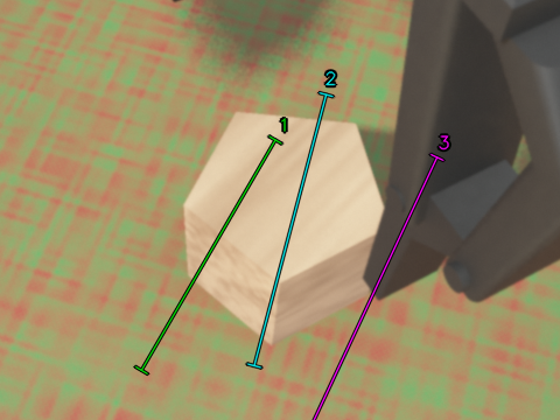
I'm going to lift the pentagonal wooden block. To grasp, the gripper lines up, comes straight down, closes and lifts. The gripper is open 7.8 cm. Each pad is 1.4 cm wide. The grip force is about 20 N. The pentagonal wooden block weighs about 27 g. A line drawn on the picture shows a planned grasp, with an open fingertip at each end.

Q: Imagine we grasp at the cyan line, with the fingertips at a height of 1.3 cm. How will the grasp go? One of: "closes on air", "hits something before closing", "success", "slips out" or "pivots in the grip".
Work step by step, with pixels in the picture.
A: Open fingertips: (254, 365) and (326, 94)
Way in: clear.
The fingers overlap it by 2.2 cm from their tips.
Width at the pads: 4.3 cm
Once gripped, the pads press on it about 5° from head-on.
Weight: about 27 g
Center of mass: (284, 225), 0.2 cm horizontally from the middle of where it's gripped
The pads can hold that.
Answer: success
